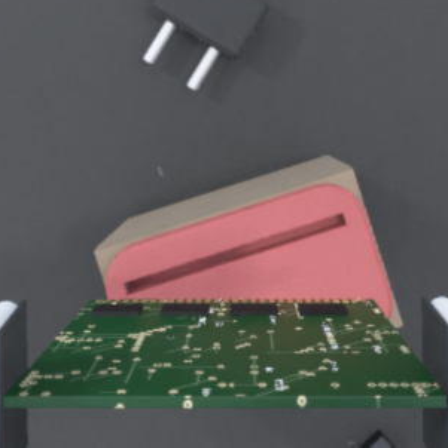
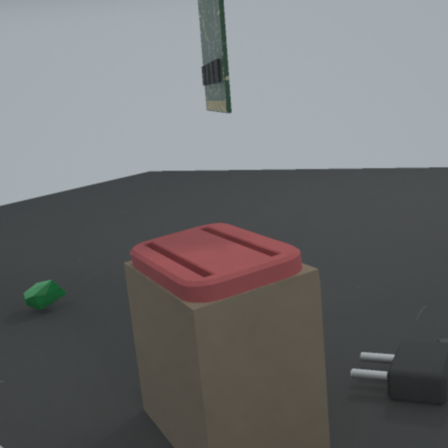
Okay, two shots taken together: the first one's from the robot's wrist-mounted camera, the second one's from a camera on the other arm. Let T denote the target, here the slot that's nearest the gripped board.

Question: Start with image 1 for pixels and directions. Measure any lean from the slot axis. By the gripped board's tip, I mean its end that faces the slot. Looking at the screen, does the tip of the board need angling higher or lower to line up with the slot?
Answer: Higher
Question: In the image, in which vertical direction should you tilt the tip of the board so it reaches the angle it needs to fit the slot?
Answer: Up
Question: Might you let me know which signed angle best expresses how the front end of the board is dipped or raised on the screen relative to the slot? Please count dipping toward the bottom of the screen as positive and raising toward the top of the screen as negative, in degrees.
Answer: +6°
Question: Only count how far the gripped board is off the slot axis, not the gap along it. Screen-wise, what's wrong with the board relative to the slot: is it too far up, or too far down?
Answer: It's too far up on the screen.
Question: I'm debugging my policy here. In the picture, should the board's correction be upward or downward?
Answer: Downward
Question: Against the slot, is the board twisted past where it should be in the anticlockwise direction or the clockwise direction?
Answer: clockwise
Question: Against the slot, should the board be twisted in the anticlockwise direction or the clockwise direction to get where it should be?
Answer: anticlockwise
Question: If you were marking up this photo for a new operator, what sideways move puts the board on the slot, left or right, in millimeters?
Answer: Right, 1.6 mm
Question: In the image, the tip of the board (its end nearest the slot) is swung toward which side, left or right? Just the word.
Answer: right
